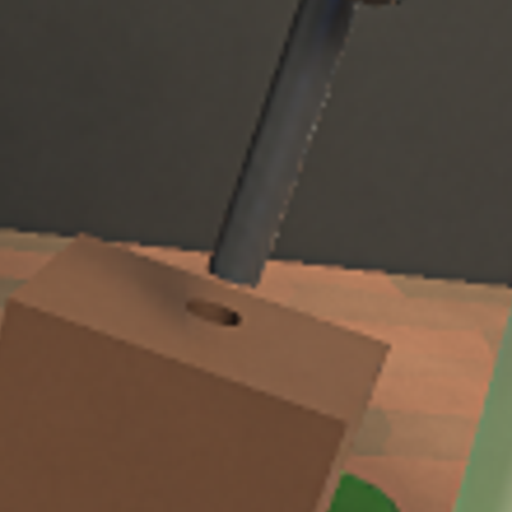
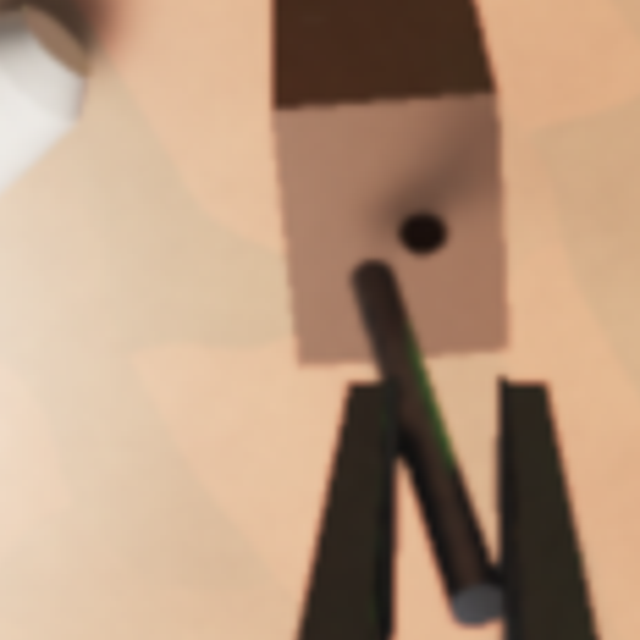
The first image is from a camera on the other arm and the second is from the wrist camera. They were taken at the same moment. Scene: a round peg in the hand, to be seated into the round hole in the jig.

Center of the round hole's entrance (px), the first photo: (213, 312)
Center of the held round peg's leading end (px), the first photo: (232, 277)
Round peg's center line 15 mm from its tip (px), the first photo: (294, 100)
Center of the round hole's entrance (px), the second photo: (423, 234)
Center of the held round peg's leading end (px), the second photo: (372, 278)
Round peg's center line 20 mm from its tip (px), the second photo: (410, 400)
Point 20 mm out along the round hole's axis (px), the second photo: (439, 350)
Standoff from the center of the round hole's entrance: 0.0053 m
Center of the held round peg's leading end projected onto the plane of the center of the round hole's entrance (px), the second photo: (369, 249)
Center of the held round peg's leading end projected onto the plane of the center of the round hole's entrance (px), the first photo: (213, 335)

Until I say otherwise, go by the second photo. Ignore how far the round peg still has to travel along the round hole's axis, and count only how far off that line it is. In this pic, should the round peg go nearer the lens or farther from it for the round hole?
Nearer

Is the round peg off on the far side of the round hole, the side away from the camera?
Yes

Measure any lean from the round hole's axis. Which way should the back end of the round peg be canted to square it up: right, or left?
It should be canted left.

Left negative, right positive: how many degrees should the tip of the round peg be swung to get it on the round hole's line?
6.8°

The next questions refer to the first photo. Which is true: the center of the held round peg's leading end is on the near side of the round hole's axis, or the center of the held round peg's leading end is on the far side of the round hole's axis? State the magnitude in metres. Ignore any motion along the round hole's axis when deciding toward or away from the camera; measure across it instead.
0.0055 m to the near side

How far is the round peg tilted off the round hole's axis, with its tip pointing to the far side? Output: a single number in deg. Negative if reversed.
-6.7
